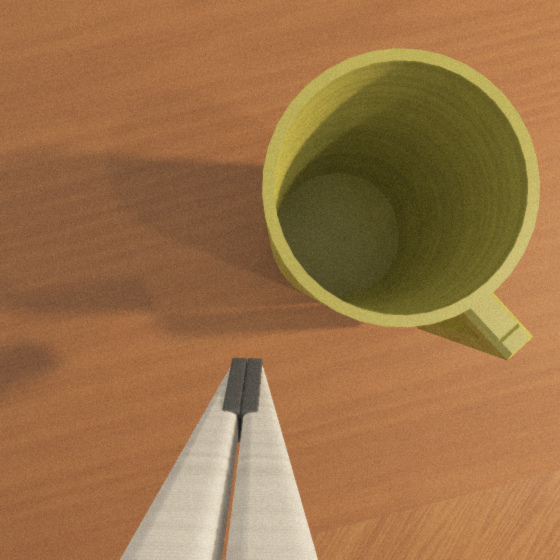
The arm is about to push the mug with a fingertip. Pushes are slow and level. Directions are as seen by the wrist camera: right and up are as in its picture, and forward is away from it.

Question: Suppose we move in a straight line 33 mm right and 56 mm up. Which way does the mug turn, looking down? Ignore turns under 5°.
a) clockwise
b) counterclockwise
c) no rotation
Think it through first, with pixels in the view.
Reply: The push goes from (247, 373) to (333, 225).
In the view, it goes mostly up.
The center of mass is at (362, 232). Projected to the push's height, it's at (383, 220).
The push's line passes left of the center of mass.
Pushing up, left of the center of mass, turns it clockwise.
Answer: a
